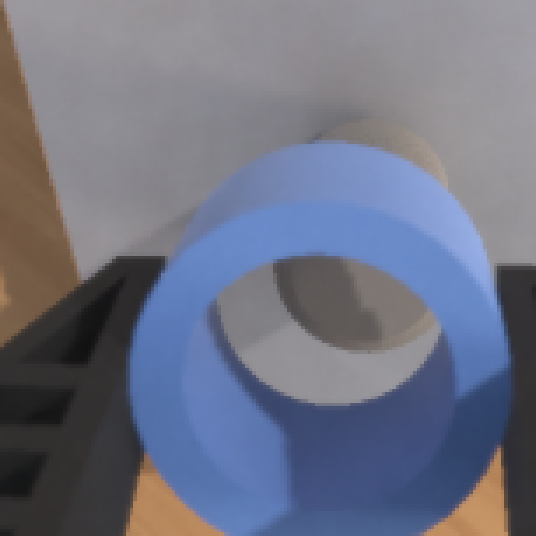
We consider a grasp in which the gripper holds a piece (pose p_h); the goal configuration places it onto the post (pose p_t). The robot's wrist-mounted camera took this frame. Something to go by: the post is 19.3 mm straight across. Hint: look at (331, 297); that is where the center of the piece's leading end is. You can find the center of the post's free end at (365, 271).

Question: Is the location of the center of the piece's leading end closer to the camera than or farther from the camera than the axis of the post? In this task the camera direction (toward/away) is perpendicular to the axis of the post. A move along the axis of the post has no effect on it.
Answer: closer

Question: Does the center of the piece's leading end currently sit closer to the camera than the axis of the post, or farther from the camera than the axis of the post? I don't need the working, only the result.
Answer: closer

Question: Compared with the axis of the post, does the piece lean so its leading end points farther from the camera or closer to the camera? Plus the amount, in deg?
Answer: 0°
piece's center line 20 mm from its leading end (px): (320, 378)
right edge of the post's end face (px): (439, 279)
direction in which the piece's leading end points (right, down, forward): [0.05, -0.21, 0.98]
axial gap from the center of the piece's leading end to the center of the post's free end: 11 mm
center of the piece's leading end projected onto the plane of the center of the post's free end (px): (336, 261)
